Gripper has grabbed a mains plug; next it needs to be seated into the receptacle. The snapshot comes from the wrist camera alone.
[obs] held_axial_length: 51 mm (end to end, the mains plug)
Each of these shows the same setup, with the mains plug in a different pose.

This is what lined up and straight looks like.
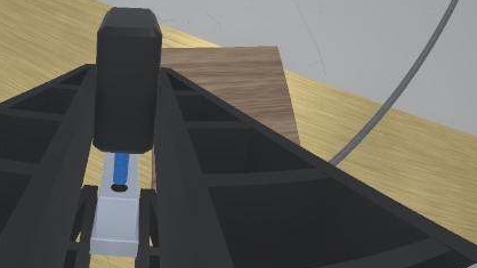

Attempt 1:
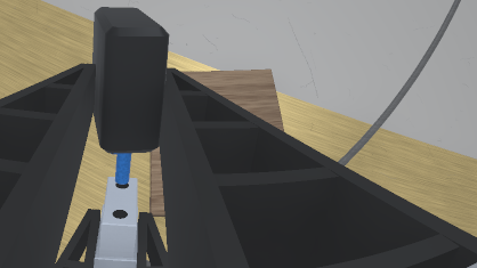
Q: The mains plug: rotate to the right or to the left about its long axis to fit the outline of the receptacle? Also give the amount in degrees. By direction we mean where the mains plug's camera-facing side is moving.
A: 10 degrees left

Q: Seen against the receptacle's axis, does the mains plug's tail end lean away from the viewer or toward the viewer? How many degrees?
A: 0 degrees

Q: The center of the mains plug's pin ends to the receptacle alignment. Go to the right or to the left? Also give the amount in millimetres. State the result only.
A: 2.1 mm right

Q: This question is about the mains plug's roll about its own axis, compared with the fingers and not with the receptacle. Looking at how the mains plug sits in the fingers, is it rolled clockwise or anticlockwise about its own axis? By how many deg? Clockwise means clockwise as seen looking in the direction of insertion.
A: 10 degrees anticlockwise

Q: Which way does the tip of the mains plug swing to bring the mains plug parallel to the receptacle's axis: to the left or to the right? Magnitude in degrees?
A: 0 degrees

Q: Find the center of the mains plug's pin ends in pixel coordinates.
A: (117, 166)

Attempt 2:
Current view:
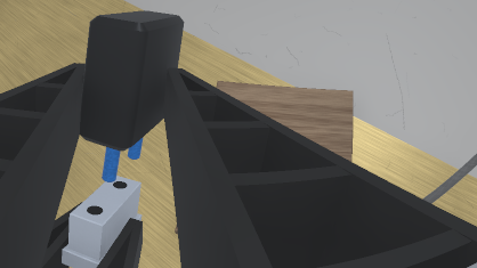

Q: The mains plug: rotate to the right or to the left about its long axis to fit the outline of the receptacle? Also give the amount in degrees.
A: 0 degrees

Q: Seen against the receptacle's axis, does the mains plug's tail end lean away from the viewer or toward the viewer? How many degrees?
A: 1 degree away

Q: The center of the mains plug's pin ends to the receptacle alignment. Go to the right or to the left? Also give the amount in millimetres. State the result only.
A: 3.7 mm left

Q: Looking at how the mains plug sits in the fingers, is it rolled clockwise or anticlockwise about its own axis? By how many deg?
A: 23 degrees clockwise

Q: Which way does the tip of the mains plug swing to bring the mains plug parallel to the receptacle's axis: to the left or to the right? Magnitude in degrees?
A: 3 degrees right

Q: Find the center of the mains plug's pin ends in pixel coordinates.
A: (121, 168)

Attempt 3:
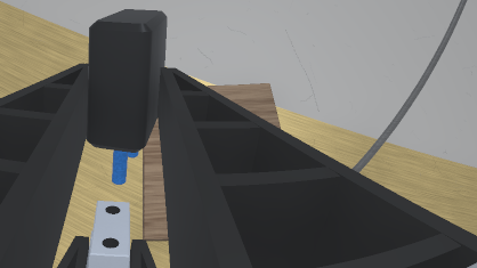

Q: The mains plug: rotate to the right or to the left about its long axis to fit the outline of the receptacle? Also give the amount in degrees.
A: 13 degrees right

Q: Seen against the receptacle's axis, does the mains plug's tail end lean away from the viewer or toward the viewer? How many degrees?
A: 0 degrees

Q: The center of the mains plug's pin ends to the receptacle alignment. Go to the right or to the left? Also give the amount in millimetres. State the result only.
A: 3.0 mm left

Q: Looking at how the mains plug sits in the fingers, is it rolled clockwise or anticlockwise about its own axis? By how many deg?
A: 11 degrees clockwise

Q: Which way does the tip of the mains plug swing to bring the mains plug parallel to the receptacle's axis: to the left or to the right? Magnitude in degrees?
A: 1 degree left

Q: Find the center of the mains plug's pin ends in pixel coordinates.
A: (125, 168)

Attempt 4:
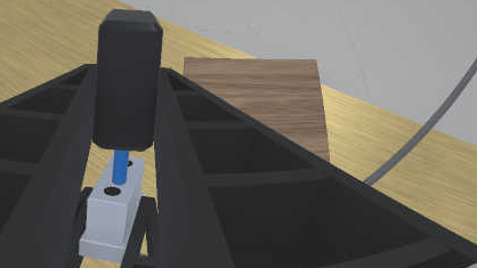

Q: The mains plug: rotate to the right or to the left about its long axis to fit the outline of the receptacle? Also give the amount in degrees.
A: 10 degrees left

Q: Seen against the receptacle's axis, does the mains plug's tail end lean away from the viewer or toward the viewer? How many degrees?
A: 2 degrees away

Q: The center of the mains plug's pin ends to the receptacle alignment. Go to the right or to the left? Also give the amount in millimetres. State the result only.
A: 0.0 mm

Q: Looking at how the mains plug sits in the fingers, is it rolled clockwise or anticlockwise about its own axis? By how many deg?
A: 0 degrees

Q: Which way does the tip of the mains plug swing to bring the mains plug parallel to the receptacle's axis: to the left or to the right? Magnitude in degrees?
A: 0 degrees

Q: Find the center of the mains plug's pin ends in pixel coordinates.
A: (120, 168)

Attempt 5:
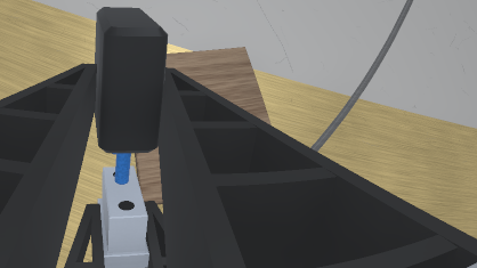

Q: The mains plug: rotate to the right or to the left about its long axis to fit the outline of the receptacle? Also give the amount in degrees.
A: 0 degrees

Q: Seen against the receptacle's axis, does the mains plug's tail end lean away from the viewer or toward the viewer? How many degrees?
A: 1 degree away

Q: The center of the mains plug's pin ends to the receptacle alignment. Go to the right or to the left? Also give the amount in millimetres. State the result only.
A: 1.9 mm right

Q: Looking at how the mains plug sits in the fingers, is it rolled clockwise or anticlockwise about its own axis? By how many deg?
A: 8 degrees anticlockwise

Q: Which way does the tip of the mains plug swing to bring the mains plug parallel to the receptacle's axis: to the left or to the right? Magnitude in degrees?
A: 2 degrees right

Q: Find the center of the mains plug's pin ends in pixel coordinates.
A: (118, 166)

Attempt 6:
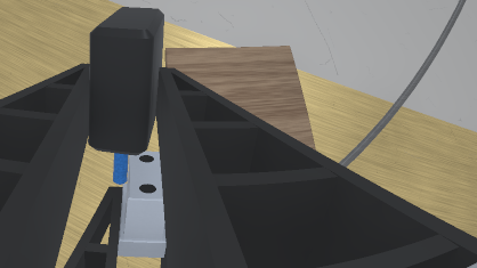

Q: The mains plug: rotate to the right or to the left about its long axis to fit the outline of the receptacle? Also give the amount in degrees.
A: 9 degrees right

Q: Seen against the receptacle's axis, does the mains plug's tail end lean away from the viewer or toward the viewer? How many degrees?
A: 1 degree toward

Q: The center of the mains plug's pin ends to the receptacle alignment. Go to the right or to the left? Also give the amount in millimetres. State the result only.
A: 7.3 mm right

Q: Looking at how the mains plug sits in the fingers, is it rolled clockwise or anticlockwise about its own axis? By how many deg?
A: 9 degrees clockwise

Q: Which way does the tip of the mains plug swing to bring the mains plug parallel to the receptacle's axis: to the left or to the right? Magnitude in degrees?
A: 1 degree left

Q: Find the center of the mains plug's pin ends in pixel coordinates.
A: (125, 166)

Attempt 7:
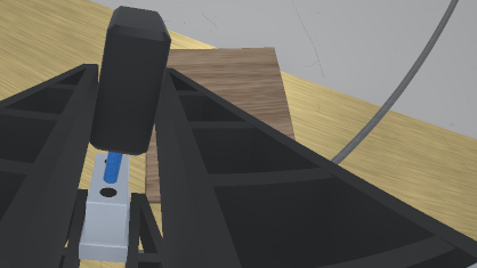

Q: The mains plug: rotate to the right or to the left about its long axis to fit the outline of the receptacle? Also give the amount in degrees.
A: 0 degrees

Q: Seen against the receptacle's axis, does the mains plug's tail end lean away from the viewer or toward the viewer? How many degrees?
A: 0 degrees

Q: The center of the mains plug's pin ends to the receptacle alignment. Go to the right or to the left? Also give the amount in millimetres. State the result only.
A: 0.2 mm left

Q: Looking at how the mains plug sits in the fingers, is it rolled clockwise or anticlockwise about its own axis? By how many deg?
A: 0 degrees

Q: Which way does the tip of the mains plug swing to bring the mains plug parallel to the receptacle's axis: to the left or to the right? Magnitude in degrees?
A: 7 degrees right

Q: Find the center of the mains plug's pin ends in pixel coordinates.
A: (111, 165)
